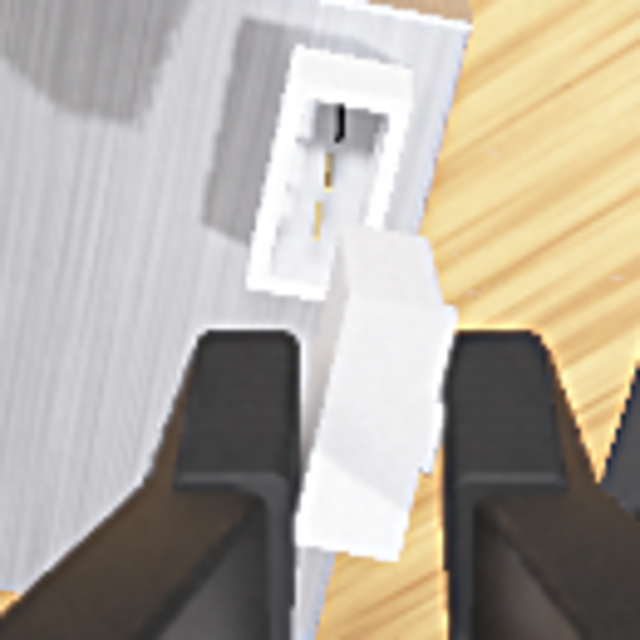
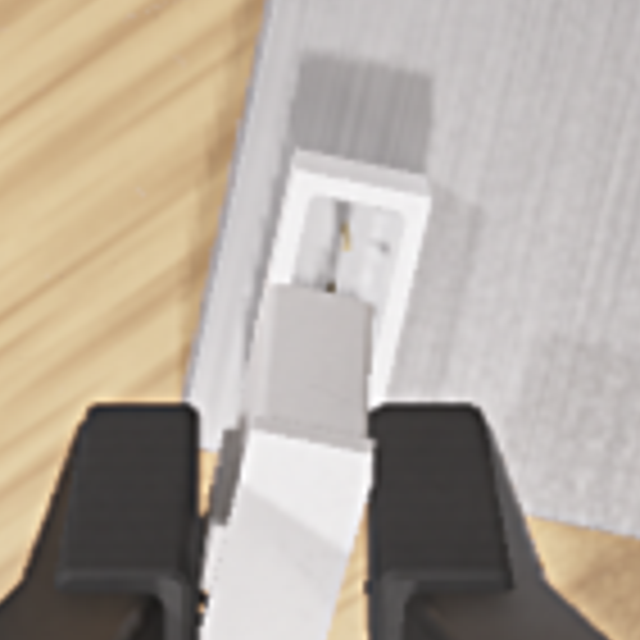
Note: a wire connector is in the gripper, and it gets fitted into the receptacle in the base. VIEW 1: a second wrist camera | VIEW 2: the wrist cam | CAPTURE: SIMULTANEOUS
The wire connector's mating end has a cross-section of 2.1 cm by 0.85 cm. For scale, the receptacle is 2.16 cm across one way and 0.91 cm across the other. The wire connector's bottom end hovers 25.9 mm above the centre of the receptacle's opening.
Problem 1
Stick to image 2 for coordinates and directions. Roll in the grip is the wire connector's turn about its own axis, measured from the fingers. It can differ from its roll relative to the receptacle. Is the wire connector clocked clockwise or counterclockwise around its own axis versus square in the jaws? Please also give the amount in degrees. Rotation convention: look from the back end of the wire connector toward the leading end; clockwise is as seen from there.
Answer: Clockwise, 12.3°
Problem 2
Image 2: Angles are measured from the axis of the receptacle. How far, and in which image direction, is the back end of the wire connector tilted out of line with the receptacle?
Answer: 3.0° to the left
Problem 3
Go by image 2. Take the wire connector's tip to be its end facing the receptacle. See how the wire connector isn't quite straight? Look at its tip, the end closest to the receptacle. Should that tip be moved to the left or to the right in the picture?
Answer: Left
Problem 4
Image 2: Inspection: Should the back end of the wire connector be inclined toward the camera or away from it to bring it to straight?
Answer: The back end should be inclined 11.9° toward the camera.
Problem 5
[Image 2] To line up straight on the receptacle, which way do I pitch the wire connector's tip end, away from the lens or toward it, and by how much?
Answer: Away from the lens, 11.9°
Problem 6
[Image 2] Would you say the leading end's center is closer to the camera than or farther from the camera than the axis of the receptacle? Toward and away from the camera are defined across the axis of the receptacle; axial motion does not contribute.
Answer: Closer
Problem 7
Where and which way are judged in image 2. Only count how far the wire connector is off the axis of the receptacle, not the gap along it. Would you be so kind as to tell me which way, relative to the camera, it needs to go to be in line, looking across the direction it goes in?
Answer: Away from the camera
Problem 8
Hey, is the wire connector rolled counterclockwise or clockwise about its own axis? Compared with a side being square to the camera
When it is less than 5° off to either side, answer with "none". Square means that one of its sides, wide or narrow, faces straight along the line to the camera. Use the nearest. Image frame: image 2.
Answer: Clockwise
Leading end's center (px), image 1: (362, 334)
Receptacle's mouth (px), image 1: (327, 196)
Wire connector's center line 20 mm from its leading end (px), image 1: (371, 413)
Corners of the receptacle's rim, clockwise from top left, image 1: (305, 96), (392, 113), (349, 292), (265, 276)
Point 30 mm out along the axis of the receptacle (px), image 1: (321, 349)
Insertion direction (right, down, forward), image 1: [0.00, -0.47, 0.88]
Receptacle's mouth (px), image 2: (333, 315)
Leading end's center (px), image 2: (294, 400)
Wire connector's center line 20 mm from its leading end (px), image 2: (282, 542)
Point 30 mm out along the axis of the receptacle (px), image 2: (340, 428)
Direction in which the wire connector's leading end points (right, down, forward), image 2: [0.05, -0.47, 0.88]
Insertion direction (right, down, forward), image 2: [0.00, -0.27, 0.96]
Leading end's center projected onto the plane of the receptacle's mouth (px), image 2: (293, 305)
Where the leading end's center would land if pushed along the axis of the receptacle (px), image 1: (363, 204)
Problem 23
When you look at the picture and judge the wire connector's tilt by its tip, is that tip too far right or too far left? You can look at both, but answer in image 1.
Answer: The tip is too far left.
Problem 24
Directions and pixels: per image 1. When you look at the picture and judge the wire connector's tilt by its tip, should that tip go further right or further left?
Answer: The tip should go further right.
